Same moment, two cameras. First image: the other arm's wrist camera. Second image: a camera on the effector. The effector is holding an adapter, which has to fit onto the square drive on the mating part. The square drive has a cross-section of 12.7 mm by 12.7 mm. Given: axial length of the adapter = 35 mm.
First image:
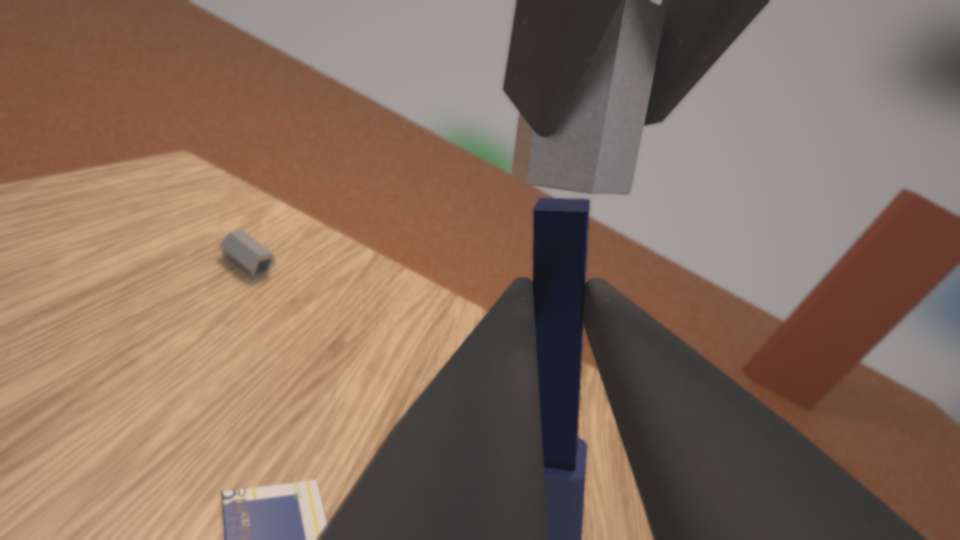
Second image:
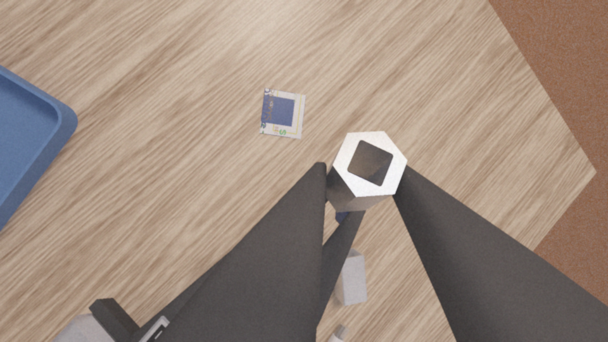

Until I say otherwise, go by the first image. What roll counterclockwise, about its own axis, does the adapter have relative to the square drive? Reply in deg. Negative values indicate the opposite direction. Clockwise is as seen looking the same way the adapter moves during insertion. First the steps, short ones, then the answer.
Across its leading end, its midline runs from (518, 180) to (616, 190)
Matched to the square drive, that would run from (517, 178) to (621, 192)
So it's rolled about 24° counterclockwise
Answer: +24
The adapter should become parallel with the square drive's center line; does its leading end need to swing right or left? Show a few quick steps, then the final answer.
Leading end at (568, 185)
20 mm back along its center line: (584, 87)
If it were straight, that would be at (571, 86)
The difference has a component of 12.6 px right
At about 5.05 px/mm, that's 12.6 / 5.05 = 2.5 mm
Its rear end leans asin(2.5 / 20) = 7° that way, so its leading end points left
Answer: right
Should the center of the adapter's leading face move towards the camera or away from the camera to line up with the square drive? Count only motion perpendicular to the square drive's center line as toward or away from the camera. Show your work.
The first image: leading end at (568, 185), square drive at (562, 204)
The second image: leading end at (348, 186), square drive at (361, 171)
Let g be the gap along the axis, d the offset away from the first image's camera, and s the offset to the right in the first image
s ≈ 1.2 mm
In the first image it looks 4.0 mm out along the axis: 0.97 g + 0.24 d = 4.0
In the second image it looks -8.2 mm out along the axis: 0.29 g + 0.87 d - 0.41 s = -8.2
Solving: g = 6.9 mm, d = -11.2 mm
Answer: away
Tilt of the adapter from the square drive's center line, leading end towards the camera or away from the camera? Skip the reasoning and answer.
towards
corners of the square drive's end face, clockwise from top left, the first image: (539, 197), (590, 198), (588, 211), (532, 210)
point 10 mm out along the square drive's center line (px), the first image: (563, 162)
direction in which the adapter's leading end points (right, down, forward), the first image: [-0.11, 0.96, 0.27]
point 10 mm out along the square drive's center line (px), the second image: (363, 164)
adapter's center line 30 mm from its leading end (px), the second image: (366, 167)
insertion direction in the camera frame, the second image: [0.09, 0.28, 0.96]
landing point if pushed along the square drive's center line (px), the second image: (347, 189)
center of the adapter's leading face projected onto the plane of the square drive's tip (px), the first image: (567, 216)
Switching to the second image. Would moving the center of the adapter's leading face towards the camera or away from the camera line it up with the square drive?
away
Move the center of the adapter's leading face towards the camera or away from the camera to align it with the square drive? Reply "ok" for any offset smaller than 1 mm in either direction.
away
